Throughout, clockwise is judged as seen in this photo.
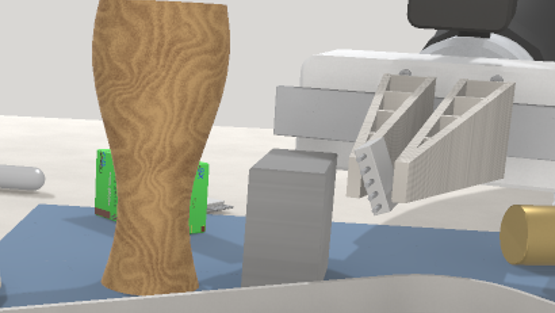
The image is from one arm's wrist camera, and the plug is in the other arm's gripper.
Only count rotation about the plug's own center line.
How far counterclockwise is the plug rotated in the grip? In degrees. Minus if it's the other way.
22
